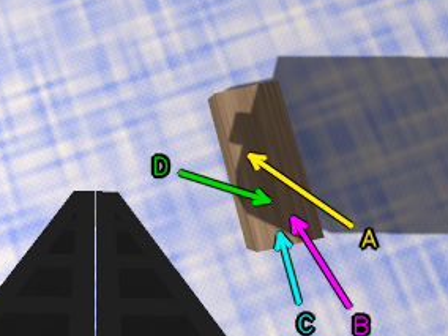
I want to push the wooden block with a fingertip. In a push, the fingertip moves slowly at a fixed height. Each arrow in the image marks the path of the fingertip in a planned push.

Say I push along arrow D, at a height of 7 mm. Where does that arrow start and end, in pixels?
From (180, 172) to (268, 200)

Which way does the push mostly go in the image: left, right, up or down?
right

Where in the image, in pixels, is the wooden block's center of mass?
(262, 164)

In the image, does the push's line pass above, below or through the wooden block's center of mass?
Below it

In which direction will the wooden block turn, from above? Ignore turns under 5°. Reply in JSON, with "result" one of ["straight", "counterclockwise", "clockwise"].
{"result": "counterclockwise"}
